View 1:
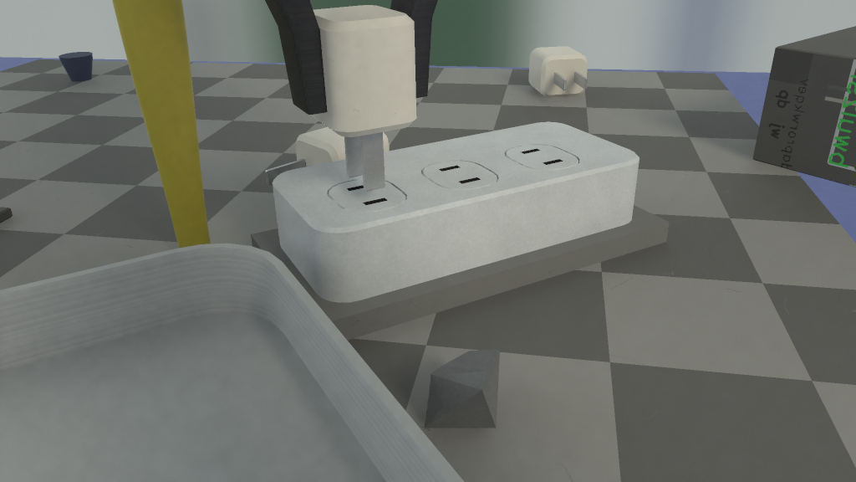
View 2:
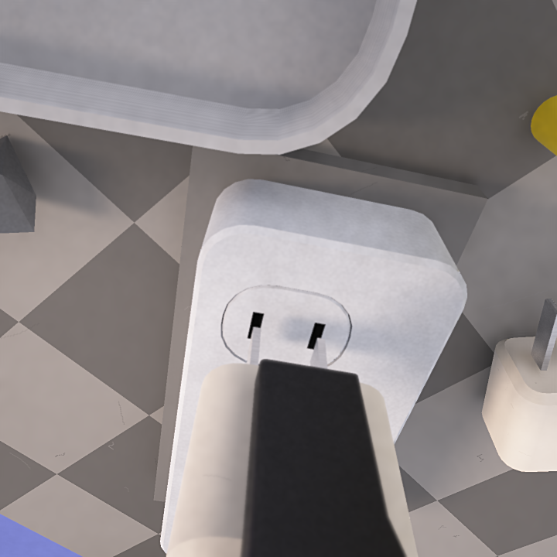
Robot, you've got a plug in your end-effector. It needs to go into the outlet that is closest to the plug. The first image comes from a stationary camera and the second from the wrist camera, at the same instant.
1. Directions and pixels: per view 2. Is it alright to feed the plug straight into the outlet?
Yes. It's lined up and straight, so push it straight in.
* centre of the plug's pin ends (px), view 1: (365, 182)
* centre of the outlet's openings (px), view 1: (366, 194)
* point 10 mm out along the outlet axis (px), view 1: (364, 163)
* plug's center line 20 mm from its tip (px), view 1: (361, 117)
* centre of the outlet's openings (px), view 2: (286, 331)
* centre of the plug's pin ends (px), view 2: (286, 344)
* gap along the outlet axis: 4 mm
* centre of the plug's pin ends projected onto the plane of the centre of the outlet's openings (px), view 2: (286, 331)
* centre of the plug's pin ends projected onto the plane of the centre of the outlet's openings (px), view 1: (366, 194)
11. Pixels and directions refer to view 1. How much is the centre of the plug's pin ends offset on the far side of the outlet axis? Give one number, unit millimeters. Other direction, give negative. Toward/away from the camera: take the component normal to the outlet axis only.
0
